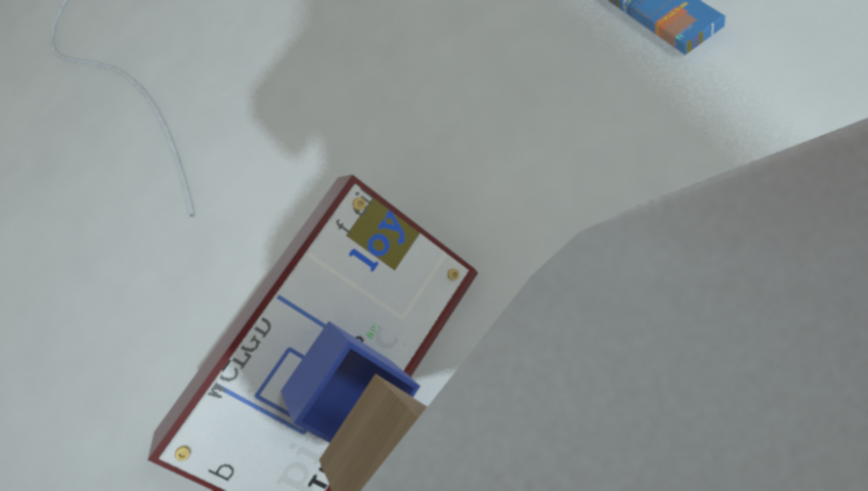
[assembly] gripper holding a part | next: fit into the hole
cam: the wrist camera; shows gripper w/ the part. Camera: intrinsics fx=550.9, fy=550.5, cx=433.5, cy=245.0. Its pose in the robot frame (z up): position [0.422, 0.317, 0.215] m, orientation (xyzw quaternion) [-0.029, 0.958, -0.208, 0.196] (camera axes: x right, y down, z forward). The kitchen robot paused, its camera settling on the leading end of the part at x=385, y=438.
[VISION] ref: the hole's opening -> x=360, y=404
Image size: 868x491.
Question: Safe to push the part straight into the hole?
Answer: Yes. It's lined up and straight, so slide it straight in.
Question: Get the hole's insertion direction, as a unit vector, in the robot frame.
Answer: [0.71, -0.37, -0.60]
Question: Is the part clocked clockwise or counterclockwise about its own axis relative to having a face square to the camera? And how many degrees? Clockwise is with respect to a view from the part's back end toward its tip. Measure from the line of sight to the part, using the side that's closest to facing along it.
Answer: counterclockwise, 20 deg
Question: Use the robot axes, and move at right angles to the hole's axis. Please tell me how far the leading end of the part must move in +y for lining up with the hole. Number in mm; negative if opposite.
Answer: -0.1
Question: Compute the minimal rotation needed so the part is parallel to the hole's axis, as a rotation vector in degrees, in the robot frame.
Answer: [0, 0, 0]
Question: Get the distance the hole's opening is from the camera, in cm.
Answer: 19.4 cm
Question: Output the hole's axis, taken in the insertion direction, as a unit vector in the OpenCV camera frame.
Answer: [-0.38, -0.07, 0.92]
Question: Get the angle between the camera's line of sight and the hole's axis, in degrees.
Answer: 25 deg
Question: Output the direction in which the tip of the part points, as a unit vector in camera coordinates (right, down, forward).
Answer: [-0.38, -0.07, 0.92]
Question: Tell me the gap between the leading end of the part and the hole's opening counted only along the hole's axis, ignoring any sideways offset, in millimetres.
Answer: 28.9 mm
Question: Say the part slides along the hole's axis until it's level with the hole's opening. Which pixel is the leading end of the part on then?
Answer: x=360, y=404
